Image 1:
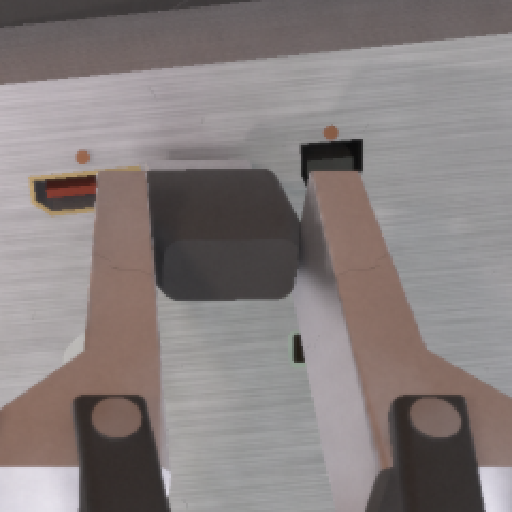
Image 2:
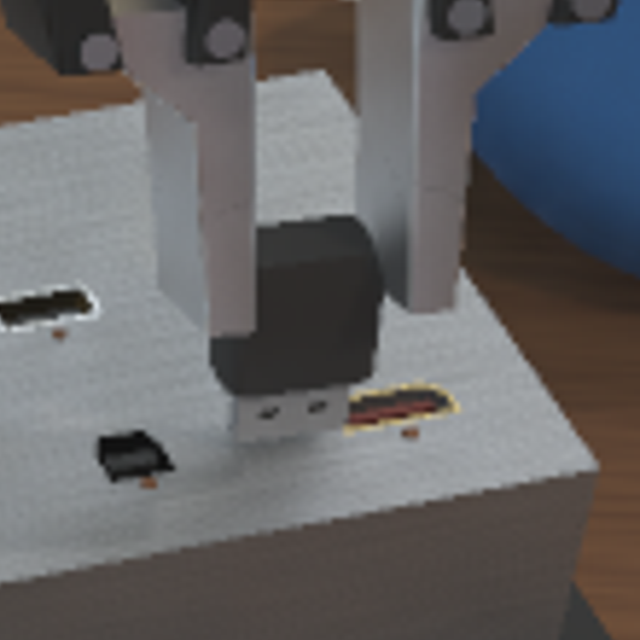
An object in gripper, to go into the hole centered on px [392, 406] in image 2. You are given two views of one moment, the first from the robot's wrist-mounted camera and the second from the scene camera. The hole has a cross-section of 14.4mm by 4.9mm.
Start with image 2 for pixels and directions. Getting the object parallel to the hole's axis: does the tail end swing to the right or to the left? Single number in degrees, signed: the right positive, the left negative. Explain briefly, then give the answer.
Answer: Leading end at (284, 425)
20 mm back along its center line: (298, 297)
If it were straight, that would be at (307, 303)
The difference has a component of 10.0 px to the left
At about 8.57 px/mm, that's 10.0 / 8.57 = 1.2 mm
Its tail end leans asin(1.2 / 20) = 3° that way, so its leading end points to the right
=> 3
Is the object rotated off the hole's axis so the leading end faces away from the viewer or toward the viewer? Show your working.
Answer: If it were straight, the object would be seen about 48° from end-on
It's seen about 51° from end-on
Its tail end leans 51 - 48 = 3° away from the viewer, so its leading end points toward the viewer
=> Toward
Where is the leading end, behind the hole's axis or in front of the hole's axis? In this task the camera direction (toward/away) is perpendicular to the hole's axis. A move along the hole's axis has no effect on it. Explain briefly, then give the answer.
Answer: Image 2: leading end at (284, 425), hole at (392, 406)
Image 1: leading end at (195, 174), hole at (86, 192)
Let g be the gap along the axis, d the offset away from image 2's camera, and s the offset to the right in image 2
s ≈ -12.1 mm
In image 2 it looks -5.0 mm out along the axis: 0.75 g + 0.66 d + 0.01 s = -5.0
In image 1 it looks -1.5 mm out along the axis: 0.35 g + 0.81 d - 0.47 s = -1.5
Solving: g = 2.1 mm, d = -9.8 mm
=> In front
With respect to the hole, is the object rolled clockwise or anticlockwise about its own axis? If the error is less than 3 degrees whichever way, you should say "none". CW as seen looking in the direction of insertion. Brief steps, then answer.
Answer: Across its leading end, its midline runs from (228, 433) to (339, 418)
Matched to the hole, that would run from (231, 437) to (337, 414)
So it's rolled about 6° clockwise
=> Clockwise
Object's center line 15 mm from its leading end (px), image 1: (212, 220)
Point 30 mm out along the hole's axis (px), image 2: (430, 221)
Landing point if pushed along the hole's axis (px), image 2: (282, 437)
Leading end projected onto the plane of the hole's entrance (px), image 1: (194, 169)
